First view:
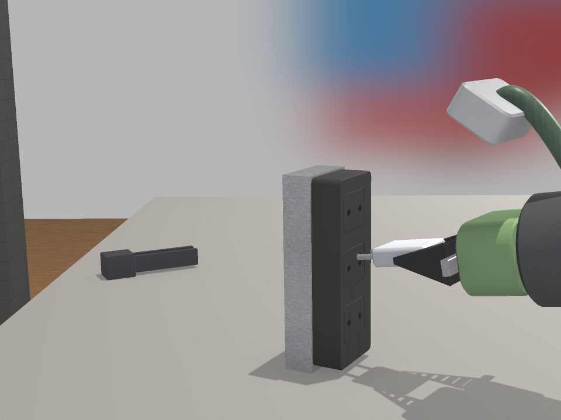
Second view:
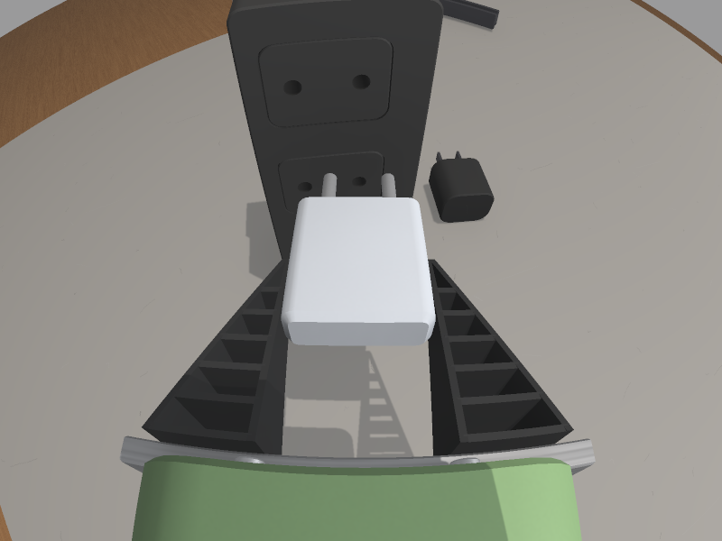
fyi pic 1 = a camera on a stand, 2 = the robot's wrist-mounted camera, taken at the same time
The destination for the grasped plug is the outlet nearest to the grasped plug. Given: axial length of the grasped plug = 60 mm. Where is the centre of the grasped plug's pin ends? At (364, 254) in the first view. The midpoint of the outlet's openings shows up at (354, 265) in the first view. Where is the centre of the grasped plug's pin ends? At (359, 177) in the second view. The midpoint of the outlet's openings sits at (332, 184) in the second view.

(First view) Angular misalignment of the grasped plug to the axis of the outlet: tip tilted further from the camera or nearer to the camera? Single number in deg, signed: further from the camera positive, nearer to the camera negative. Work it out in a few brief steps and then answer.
If it were straight, the grasped plug would be seen about 66° from end-on
It's seen about 56° from end-on
Its back end leans 66 - 56 = 10° nearer to the camera, so its tip points further from the camera
Answer: 10

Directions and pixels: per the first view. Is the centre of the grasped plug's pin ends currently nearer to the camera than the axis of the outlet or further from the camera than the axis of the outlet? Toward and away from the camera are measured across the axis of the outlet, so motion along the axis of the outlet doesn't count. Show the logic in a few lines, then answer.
The first view: tip at (364, 254), outlet at (354, 265)
The second view: tip at (359, 177), outlet at (332, 184)
Let g be the gap along the axis, d the offset away from the first view's camera, and s the offset downward in the first view
s ≈ -9.1 mm
In the first view it looks 6.6 mm out along the axis: 0.91 g + 0.41 d = 6.6
In the second view it looks 9.1 mm across the axis (right is positive): 0.95 d - 0.32 s = 9.1
Solving: g = 4.3 mm, d = 6.5 mm
Answer: Further

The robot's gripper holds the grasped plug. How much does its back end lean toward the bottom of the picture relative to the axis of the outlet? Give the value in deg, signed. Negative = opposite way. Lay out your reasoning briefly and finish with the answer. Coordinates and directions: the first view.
Tip at (364, 254)
30 mm back along its center line: (399, 253)
If it were straight, that would be at (402, 258)
The difference has a component of 5.3 px toward the top of the picture
At about 1.37 px/mm, that's 5.3 / 1.37 = 3.9 mm
Its back end leans asin(3.9 / 30) = 7° that way, so its tip points toward the bottom of the picture
Answer: -7
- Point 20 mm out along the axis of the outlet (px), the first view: (379, 268)
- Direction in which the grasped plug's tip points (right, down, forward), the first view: [-0.78, 0.07, 0.63]
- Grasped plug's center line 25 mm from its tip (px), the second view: (358, 229)
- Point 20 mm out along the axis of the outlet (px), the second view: (337, 230)
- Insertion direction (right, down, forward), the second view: [-0.13, -0.85, 0.52]
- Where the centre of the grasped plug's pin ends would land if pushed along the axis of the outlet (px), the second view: (357, 168)
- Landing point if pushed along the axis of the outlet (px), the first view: (359, 253)

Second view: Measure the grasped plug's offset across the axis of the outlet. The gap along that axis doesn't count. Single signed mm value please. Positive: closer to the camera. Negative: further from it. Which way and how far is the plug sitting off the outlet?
6.1

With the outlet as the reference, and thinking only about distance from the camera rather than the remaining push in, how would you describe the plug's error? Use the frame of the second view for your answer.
Closer to the camera than the target
